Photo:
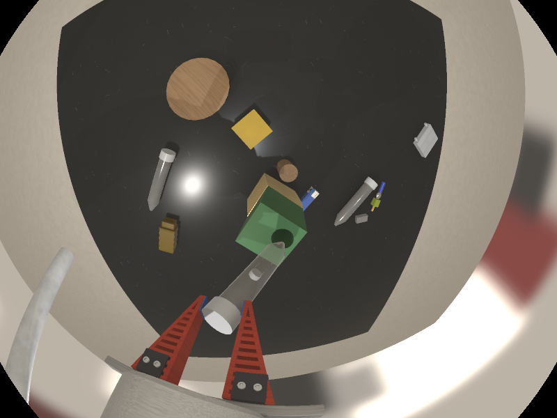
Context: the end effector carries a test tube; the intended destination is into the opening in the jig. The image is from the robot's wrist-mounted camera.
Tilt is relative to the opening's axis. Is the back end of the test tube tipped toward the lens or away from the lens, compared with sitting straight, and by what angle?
Away from the lens, 1.8°

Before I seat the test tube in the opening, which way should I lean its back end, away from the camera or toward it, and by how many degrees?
Toward the camera, by 1.8 degrees.

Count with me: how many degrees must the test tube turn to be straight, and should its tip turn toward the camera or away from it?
1.8 degrees, away from the camera.

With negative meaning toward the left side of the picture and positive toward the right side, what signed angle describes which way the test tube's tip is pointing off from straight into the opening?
+20.4°

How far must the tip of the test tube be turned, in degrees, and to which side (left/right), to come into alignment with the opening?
20.4 degrees, left

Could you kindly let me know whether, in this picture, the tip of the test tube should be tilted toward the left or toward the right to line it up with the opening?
The tip should be tilted toward the left.

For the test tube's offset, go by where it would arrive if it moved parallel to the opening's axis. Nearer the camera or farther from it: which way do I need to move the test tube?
Nearer the camera.
